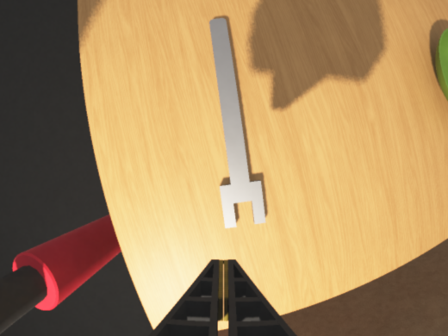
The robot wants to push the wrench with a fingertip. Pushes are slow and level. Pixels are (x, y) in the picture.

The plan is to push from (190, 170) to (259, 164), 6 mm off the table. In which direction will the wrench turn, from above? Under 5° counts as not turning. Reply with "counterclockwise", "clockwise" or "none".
counterclockwise
